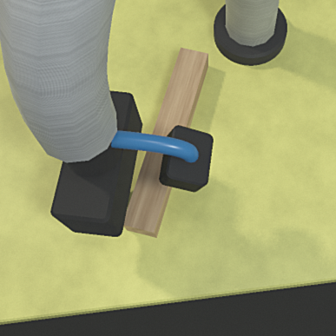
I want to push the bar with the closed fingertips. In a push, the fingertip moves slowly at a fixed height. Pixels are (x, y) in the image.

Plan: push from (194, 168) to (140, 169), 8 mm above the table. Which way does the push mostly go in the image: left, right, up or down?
left

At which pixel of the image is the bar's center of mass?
(169, 138)

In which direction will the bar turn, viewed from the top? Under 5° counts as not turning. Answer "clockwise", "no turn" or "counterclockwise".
clockwise
